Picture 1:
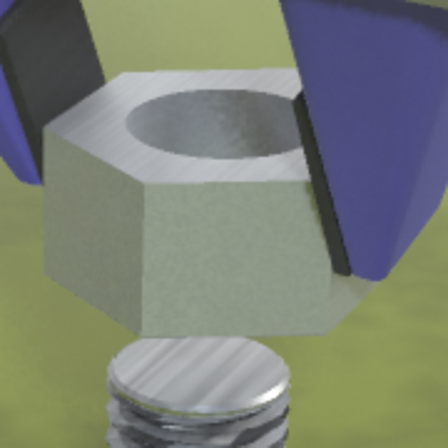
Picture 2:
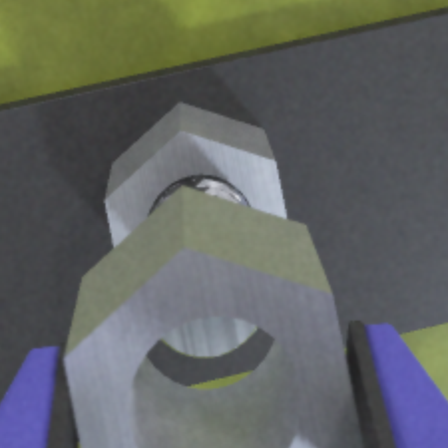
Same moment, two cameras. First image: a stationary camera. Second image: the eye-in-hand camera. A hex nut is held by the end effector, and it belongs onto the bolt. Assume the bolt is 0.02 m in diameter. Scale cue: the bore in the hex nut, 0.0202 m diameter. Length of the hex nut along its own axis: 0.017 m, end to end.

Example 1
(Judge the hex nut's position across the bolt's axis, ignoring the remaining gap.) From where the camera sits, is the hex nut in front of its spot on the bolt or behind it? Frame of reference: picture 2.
in front
